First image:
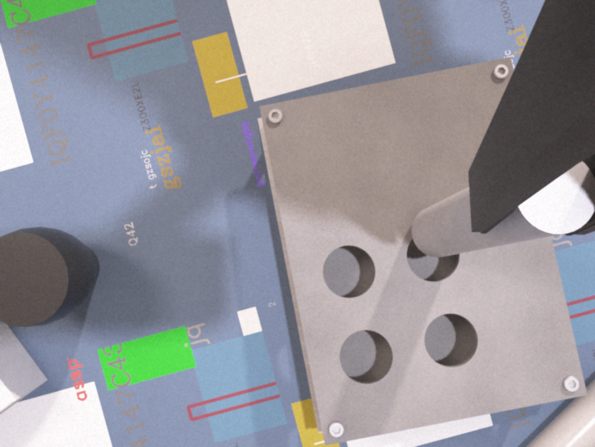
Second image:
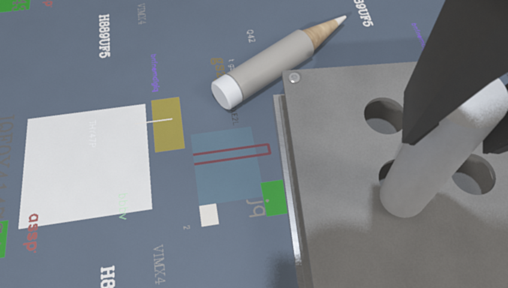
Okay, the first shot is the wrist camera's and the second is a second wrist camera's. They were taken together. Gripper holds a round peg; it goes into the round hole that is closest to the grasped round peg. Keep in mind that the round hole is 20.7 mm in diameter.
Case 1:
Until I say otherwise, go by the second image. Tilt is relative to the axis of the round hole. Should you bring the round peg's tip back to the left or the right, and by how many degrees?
The left, 5°

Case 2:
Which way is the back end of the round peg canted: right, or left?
It's canted left.

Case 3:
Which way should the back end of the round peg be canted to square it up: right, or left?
It should be canted right.

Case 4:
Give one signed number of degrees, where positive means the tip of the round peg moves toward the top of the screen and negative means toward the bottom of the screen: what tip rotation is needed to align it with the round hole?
-2

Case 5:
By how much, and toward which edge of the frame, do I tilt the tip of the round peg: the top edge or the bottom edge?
2° toward the bottom edge

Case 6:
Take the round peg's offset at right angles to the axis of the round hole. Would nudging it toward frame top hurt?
No

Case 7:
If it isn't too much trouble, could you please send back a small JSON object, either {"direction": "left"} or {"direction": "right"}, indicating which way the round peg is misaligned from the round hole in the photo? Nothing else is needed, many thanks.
{"direction": "left"}

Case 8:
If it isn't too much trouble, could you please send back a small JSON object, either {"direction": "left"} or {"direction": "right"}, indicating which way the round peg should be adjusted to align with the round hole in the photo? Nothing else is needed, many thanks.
{"direction": "right"}

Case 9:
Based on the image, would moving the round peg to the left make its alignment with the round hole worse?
Yes
